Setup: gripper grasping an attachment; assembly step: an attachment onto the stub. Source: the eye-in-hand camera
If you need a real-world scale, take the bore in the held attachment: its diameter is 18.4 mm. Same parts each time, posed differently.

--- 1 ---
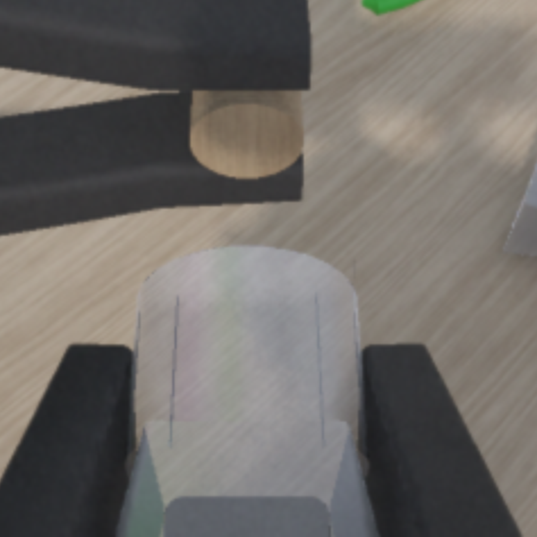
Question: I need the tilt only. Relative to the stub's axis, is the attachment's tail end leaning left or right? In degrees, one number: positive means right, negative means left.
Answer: 0
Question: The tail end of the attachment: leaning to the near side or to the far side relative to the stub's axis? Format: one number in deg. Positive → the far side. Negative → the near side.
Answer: 0
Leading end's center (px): x=246, y=304
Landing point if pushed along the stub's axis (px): x=246, y=142

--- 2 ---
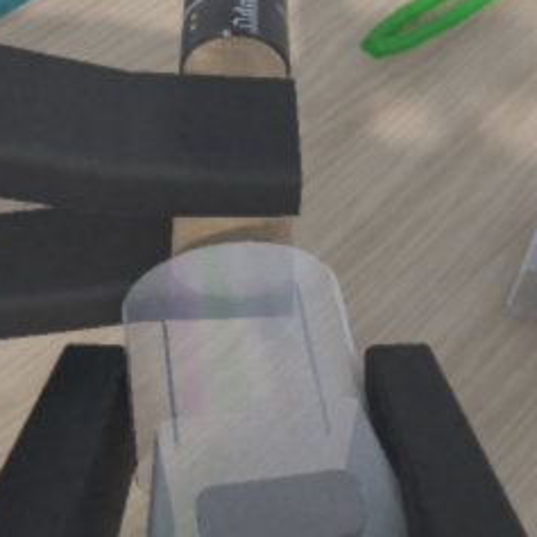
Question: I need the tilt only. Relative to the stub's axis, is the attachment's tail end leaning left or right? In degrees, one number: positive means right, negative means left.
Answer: 8
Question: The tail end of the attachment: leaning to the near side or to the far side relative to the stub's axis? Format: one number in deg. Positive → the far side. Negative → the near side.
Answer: -3
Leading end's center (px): x=231, y=306
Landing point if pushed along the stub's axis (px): x=231, y=254

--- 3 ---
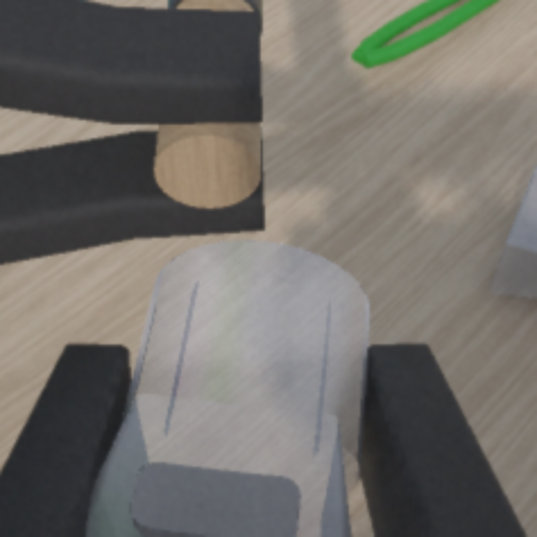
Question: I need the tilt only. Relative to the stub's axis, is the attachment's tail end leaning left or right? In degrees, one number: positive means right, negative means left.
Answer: -7
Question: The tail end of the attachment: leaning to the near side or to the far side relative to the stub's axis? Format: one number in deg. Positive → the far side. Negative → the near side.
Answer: 0
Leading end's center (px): x=261, y=306
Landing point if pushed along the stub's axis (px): x=259, y=139

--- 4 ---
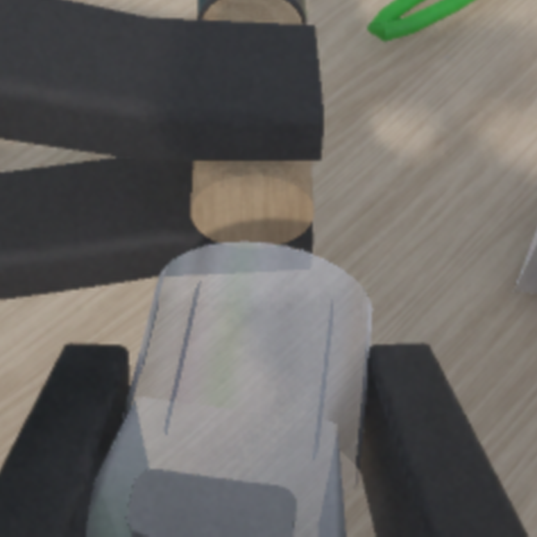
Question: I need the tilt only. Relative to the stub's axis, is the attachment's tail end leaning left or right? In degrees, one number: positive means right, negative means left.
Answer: -8
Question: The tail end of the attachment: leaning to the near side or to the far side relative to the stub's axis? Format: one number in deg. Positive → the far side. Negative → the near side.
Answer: -3
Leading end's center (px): x=263, y=306
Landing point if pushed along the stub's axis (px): x=262, y=222

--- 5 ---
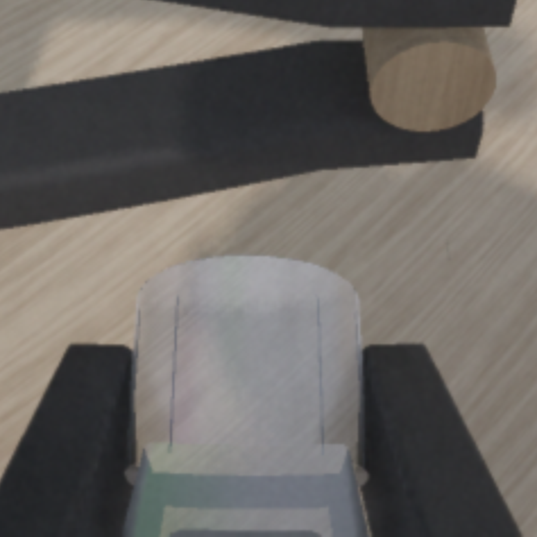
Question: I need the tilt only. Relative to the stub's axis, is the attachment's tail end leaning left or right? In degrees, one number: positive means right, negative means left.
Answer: -1
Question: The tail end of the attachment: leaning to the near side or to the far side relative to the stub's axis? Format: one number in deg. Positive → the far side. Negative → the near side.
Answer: 6
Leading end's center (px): x=247, y=304
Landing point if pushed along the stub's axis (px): x=247, y=170

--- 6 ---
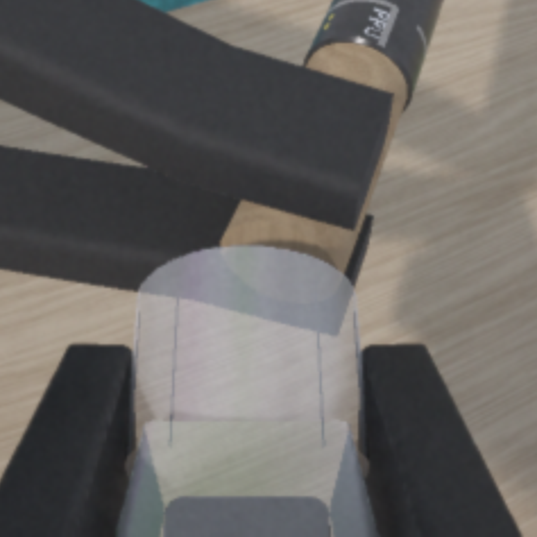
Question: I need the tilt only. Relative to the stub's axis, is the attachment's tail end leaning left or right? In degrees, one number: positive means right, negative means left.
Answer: 20
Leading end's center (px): x=246, y=304
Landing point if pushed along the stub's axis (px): x=266, y=261

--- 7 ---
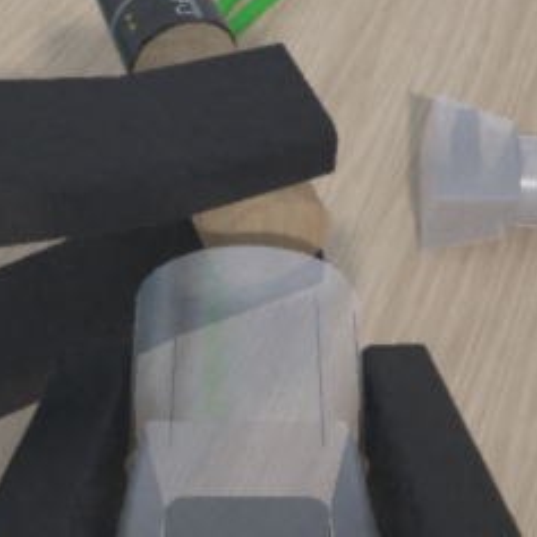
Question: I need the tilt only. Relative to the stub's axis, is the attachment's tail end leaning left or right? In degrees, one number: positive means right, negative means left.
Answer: -21
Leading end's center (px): x=246, y=304
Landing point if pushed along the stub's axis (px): x=229, y=266
